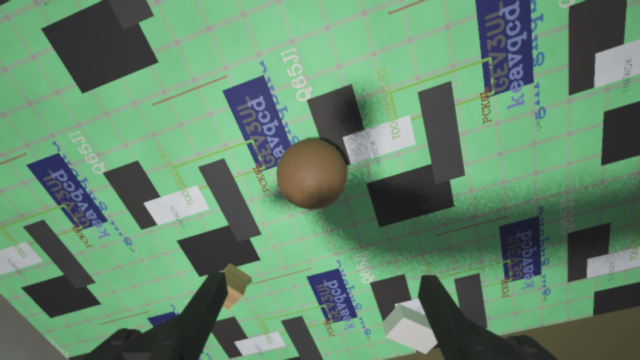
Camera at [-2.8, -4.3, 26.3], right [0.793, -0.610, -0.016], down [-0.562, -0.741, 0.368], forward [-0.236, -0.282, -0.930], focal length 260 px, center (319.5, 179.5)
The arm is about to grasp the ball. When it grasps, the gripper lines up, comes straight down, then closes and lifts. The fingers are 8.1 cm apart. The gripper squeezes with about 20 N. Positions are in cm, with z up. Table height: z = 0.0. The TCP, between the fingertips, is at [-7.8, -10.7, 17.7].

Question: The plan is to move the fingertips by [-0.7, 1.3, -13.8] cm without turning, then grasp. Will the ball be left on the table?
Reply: No.

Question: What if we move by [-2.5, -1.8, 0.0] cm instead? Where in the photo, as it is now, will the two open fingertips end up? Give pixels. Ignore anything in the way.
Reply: [216, 333] and [390, 336]

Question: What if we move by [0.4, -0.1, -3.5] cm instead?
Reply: [255, 234] and [405, 235]
